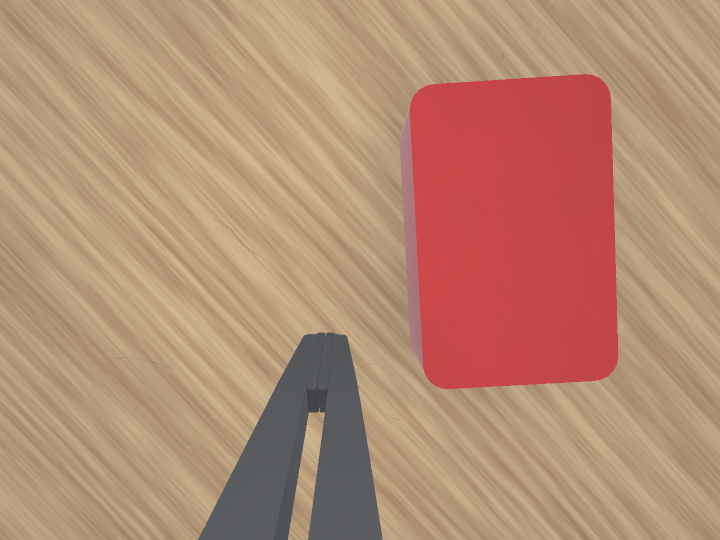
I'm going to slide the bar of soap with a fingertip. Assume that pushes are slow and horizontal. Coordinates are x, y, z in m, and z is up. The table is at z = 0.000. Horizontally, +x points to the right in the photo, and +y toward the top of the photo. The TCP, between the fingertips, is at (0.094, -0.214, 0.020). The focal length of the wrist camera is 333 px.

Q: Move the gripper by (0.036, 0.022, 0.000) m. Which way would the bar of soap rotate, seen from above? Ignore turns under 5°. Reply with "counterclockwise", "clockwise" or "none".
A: none
